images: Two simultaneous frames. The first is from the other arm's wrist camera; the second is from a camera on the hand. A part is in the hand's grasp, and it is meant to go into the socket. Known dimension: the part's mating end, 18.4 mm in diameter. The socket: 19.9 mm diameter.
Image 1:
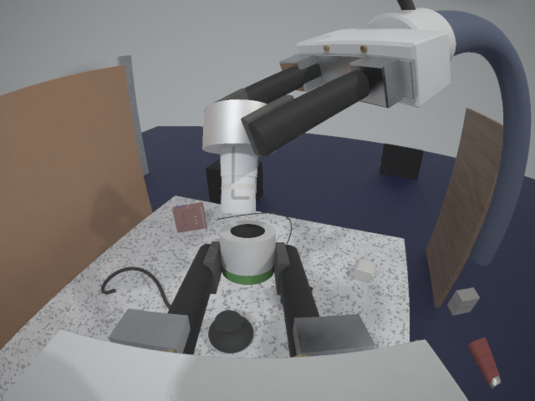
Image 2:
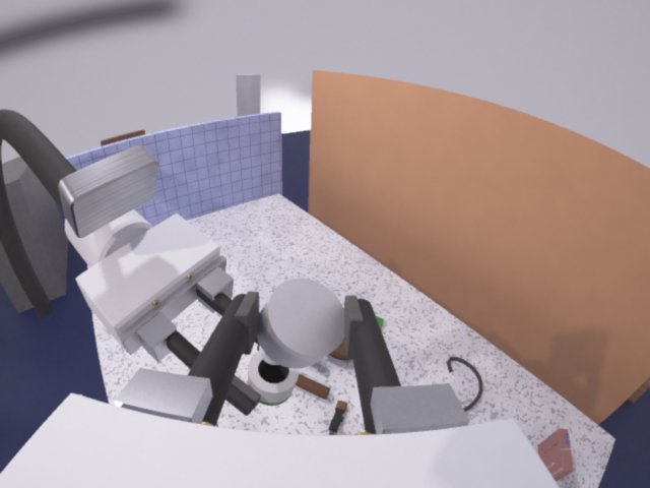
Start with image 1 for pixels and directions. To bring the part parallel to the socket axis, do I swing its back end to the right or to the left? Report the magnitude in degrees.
left, 1°
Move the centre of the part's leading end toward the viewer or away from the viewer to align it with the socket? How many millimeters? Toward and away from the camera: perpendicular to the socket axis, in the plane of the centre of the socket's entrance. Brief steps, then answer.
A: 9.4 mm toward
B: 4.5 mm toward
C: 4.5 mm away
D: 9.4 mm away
Image 1: tip at (238, 212), socket at (247, 230)
Image 2: tip at (273, 351), socket at (273, 369)
Let g be the gap along the axis, d the offset away from image 1's camera, and s the offset to the right in image 1
s ≈ -5.0 mm
In image 1 it looks 9.6 mm out along the axis: 0.91 g + 0.4 d + 0.01 s = 9.6
In image 2 it looks -2.2 mm across the axis (right is positive): 0.92 d - 0.38 s = -2.2
Solving: g = 12.6 mm, d = -4.5 mm
So: C
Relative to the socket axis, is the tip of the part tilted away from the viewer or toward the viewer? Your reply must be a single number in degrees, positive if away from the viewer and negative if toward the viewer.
-15
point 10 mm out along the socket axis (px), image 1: (247, 214)
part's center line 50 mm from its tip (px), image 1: (240, 120)
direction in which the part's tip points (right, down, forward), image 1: [-0.01, 1.00, 0.05]
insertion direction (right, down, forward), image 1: [-0.01, 0.95, 0.32]
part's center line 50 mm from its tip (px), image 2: (305, 319)
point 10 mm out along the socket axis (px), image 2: (275, 362)
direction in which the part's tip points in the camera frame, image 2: [-0.41, 0.56, 0.72]
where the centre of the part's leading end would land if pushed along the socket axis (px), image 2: (272, 360)
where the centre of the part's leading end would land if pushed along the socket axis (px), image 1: (238, 233)
